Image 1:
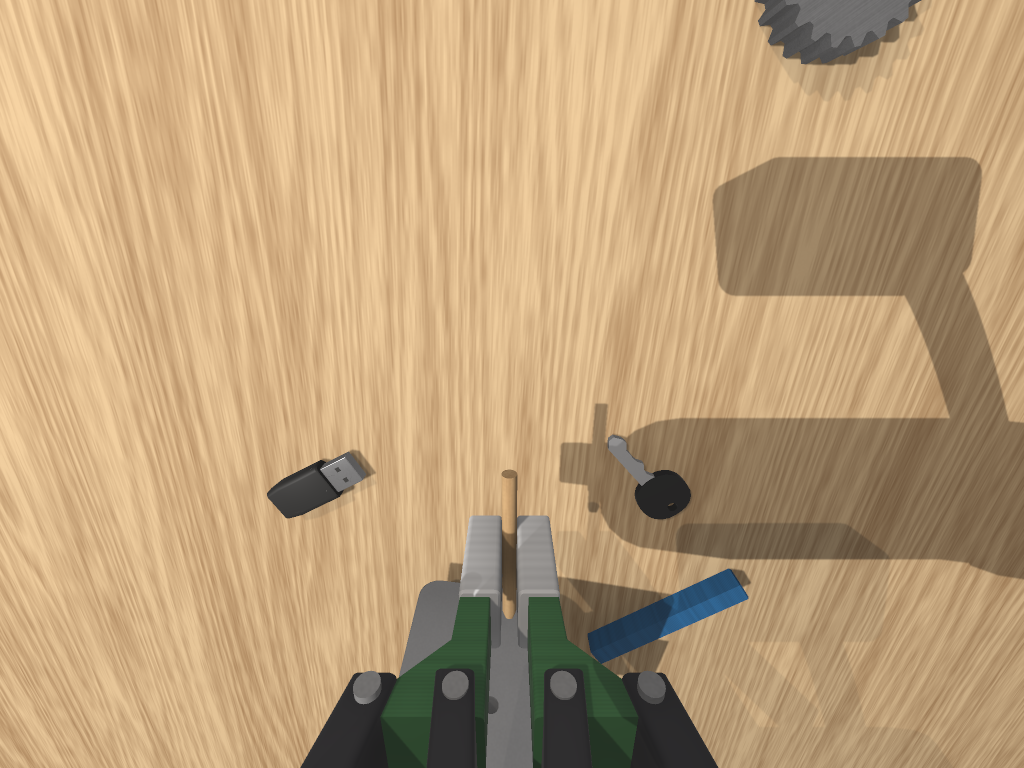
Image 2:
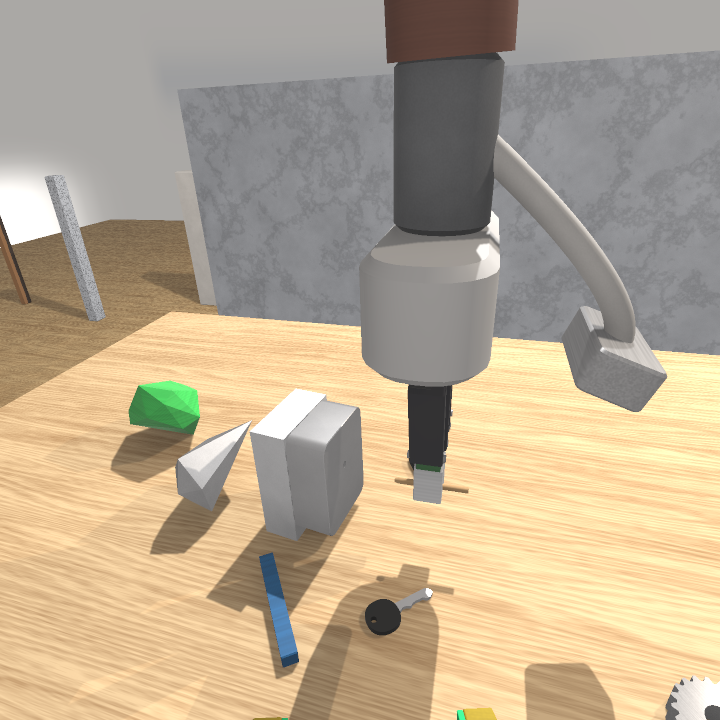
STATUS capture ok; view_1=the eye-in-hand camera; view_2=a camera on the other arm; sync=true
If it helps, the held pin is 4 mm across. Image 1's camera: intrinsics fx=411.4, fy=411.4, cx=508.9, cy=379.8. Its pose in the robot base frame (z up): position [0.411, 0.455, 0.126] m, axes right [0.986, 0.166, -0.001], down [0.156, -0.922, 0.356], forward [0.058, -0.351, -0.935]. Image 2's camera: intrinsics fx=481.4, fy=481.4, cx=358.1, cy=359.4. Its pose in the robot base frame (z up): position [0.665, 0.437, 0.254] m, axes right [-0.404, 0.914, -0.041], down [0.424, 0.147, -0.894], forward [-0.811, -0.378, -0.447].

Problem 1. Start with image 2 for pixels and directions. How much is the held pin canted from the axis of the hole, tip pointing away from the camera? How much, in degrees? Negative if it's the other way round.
-7.5
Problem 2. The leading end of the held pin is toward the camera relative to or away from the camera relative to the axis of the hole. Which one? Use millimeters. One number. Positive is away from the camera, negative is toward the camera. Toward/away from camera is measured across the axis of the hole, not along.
2
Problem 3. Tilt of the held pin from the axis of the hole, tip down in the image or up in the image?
Down
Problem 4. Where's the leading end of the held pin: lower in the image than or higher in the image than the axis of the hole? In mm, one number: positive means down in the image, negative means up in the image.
2
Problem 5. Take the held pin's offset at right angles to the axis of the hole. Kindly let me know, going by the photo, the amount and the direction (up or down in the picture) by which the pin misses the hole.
Down, 2 mm
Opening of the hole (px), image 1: (490,704)
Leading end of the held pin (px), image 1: (509,615)
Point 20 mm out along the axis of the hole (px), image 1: (500,662)
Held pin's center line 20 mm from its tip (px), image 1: (509,561)
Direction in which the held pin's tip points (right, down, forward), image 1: [0.00, 0.94, 0.34]
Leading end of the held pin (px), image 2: (394,479)
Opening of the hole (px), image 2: (344,464)
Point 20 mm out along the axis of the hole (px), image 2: (371,471)
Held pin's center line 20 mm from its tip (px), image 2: (424,484)
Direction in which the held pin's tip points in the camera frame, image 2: [-0.97, -0.08, 0.23]
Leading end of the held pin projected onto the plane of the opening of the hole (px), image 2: (344,466)
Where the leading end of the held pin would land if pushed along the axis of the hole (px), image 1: (490,697)
